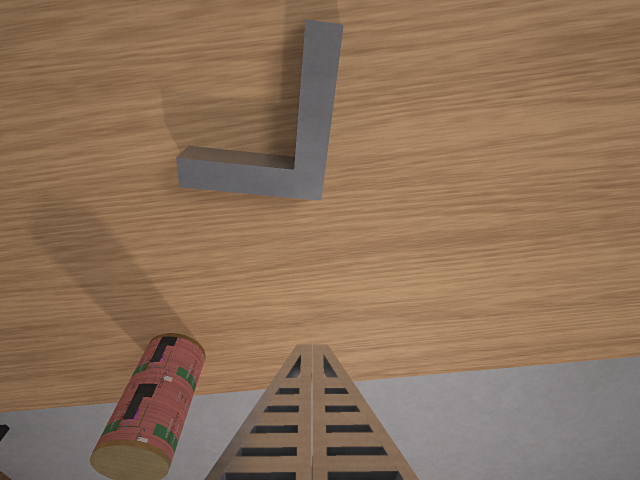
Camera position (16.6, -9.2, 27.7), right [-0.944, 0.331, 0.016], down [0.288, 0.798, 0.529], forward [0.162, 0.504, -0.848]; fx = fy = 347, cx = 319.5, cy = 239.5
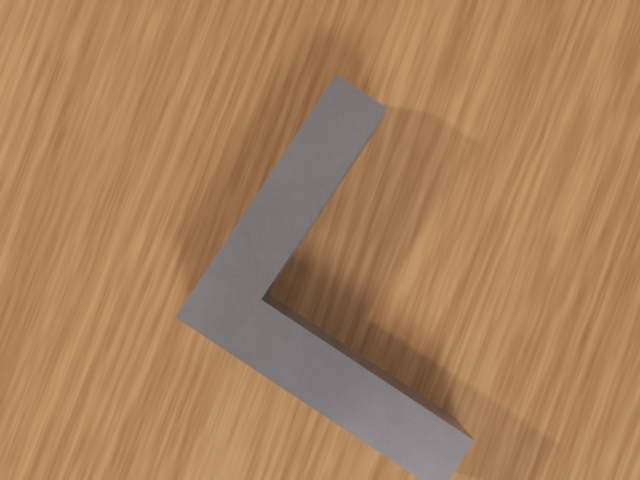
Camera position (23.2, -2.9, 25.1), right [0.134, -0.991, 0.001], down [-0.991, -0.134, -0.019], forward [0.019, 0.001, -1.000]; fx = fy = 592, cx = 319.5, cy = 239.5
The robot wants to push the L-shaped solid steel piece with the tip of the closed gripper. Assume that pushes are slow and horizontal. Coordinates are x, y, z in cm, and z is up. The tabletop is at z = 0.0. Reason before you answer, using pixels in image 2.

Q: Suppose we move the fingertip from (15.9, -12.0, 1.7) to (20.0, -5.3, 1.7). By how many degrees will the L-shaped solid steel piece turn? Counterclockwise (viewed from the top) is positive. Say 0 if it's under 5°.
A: Center of mass: (313, 294)
Path: (522, 465) to (369, 339)
The line of the push goes through the center of mass.
That leaves almost no lever to turn it.
Answer: 0
